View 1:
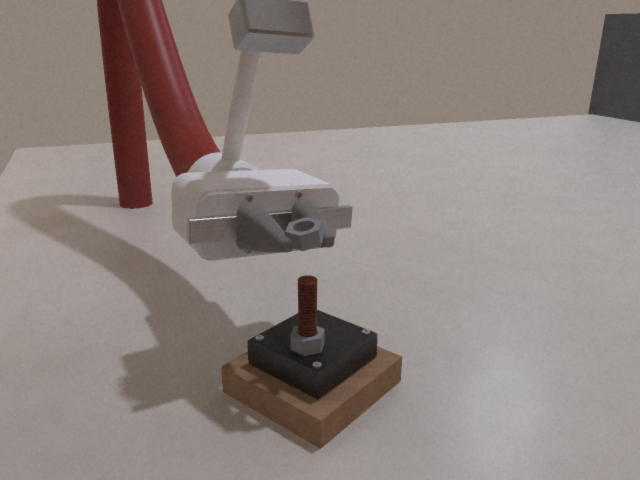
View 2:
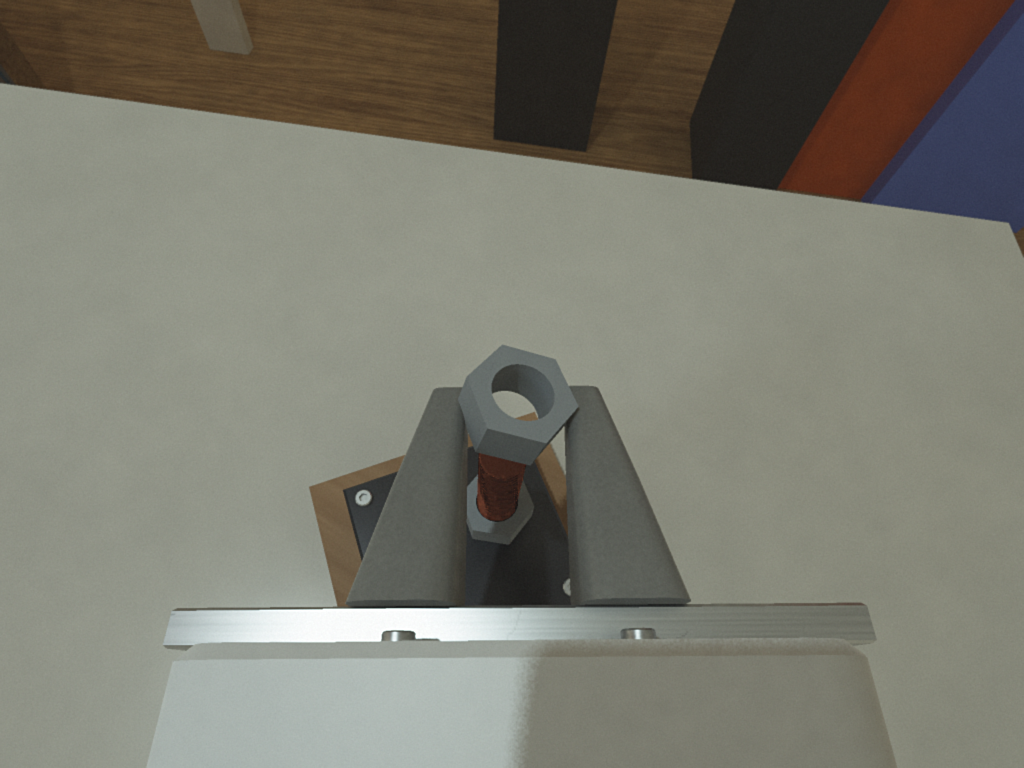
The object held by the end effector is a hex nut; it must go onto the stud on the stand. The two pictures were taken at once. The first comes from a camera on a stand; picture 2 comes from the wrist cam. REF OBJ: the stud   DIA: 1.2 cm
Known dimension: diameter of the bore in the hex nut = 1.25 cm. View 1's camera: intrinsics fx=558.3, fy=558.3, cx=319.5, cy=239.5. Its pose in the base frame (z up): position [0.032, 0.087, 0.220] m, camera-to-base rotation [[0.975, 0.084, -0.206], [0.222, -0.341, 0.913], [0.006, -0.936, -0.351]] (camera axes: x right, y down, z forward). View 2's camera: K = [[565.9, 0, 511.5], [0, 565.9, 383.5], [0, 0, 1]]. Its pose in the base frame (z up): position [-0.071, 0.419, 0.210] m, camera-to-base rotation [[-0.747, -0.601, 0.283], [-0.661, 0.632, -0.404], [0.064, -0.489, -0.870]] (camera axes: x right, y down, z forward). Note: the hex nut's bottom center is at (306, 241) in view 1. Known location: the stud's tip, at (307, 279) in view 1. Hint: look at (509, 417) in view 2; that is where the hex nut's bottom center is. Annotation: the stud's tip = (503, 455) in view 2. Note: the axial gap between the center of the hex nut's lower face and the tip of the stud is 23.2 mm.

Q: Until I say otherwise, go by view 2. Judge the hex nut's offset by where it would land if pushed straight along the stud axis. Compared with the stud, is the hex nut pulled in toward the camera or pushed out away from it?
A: Pulled in
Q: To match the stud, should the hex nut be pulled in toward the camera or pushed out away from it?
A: Pushed out
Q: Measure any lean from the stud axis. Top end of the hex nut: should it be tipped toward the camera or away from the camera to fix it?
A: toward
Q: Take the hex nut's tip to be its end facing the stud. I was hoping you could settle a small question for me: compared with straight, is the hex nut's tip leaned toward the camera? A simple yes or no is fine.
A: Yes
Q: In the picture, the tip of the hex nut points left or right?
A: left
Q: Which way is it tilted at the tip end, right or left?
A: left
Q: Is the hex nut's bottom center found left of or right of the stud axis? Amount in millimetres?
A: 0 mm
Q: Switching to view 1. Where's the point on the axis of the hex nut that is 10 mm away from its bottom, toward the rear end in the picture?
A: (303, 226)
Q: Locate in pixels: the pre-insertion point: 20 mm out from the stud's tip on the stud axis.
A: (307, 247)
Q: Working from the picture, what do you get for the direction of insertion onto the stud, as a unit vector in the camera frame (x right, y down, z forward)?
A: [-0.01, 0.94, 0.35]
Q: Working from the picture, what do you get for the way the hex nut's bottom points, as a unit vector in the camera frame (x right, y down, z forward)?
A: [0.15, 0.86, 0.48]
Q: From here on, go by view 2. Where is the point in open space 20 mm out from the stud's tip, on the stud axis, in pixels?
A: (508, 418)
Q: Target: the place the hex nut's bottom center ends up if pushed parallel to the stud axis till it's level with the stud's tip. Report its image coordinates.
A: (503, 459)
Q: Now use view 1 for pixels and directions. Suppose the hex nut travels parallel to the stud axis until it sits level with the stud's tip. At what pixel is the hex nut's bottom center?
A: (306, 278)
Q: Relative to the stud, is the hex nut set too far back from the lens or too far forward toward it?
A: Too far back from the lens, 1 mm.
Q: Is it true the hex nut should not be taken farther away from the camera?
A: Yes
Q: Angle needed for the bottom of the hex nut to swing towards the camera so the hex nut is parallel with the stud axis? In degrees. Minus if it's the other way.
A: 8
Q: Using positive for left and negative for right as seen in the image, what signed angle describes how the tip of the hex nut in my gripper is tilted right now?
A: -9°
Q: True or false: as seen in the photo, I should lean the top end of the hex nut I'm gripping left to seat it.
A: False
